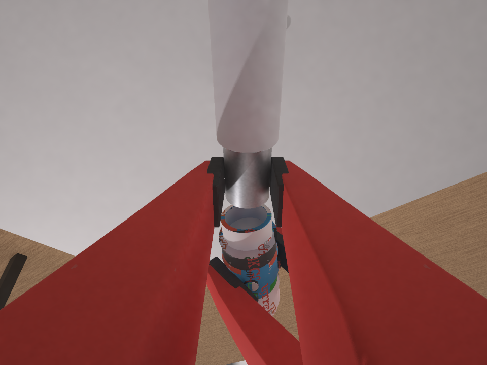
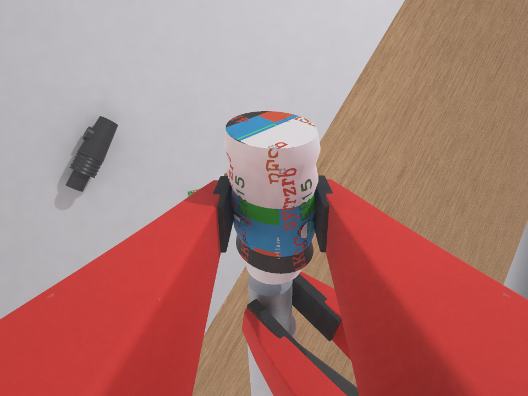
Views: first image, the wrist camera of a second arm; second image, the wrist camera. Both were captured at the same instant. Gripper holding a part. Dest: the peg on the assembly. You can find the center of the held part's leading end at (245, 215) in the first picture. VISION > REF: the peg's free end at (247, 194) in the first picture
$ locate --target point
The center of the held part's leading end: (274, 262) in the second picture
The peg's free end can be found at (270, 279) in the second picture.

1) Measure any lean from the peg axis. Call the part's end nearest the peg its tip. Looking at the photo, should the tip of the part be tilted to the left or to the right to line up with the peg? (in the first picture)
To the right.

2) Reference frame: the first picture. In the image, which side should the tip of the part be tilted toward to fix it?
Right

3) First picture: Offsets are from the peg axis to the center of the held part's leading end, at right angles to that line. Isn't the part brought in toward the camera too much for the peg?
Yes

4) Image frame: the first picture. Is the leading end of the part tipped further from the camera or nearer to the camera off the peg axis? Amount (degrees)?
Further, 4°

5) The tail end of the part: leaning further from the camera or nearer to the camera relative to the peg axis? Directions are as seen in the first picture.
Nearer
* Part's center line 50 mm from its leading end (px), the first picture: (252, 277)
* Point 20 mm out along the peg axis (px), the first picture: (247, 221)
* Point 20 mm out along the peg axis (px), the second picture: (269, 249)
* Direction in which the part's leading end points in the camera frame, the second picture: [0.04, 0.81, 0.58]
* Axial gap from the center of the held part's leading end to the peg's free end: 0.013 m
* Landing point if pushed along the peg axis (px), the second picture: (274, 281)
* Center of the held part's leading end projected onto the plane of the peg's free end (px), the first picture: (245, 197)

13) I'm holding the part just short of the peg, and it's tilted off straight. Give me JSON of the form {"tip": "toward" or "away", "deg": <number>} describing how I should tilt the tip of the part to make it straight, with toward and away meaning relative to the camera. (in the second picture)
{"tip": "toward", "deg": 7}

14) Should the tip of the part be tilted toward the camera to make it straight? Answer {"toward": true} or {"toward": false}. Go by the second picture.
{"toward": true}
